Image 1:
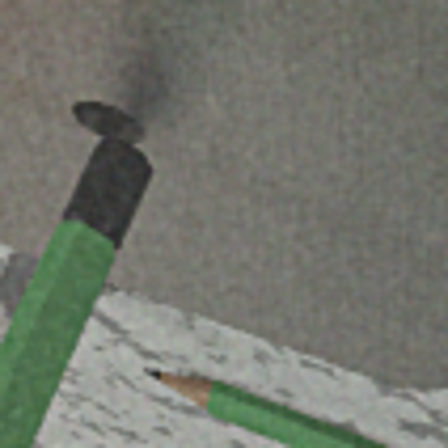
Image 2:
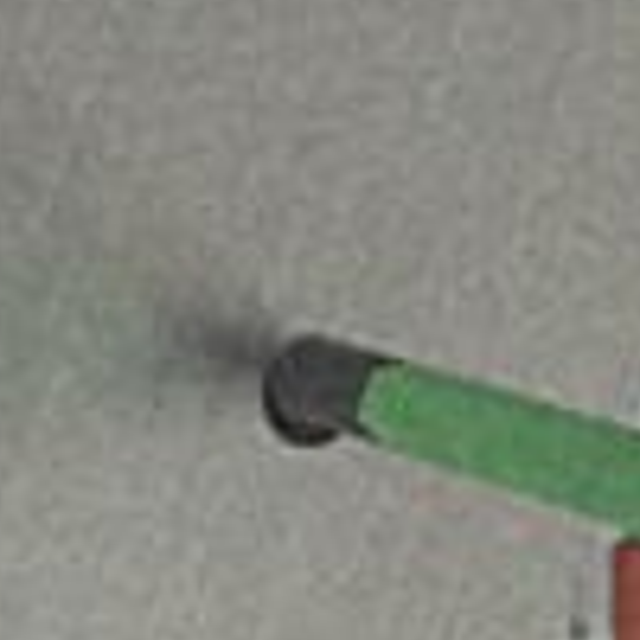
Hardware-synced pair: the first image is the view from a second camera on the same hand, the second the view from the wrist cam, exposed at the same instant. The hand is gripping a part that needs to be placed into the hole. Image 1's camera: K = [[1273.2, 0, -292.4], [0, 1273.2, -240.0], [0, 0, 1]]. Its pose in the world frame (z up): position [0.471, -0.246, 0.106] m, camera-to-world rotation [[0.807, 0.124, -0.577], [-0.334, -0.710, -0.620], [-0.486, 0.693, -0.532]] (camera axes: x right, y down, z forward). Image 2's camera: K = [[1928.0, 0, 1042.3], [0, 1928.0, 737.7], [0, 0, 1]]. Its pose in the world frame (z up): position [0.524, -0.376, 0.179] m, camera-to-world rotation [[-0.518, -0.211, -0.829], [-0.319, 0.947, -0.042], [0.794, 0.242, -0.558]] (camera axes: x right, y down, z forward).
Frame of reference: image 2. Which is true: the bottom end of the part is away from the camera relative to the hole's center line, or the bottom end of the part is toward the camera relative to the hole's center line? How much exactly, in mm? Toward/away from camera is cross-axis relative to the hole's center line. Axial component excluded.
Toward, 3 mm
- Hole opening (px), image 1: (108, 122)
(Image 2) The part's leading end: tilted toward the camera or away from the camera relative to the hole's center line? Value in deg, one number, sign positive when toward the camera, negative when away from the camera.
3
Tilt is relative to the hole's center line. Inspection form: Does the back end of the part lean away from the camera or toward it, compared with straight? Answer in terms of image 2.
The back end leans 3° away from the camera.
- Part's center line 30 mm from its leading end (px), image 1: (23, 377)
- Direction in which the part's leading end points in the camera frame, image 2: [-0.81, -0.29, 0.51]
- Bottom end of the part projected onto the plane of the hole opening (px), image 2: (285, 370)
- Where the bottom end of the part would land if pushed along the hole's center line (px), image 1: (133, 135)
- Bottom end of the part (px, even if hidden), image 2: (303, 374)
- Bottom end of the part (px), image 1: (127, 153)
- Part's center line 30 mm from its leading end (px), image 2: (546, 452)
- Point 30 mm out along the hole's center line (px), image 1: (21, 351)
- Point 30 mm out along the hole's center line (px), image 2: (536, 452)
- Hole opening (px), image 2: (309, 396)
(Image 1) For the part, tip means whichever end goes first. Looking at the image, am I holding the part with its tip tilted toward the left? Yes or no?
No
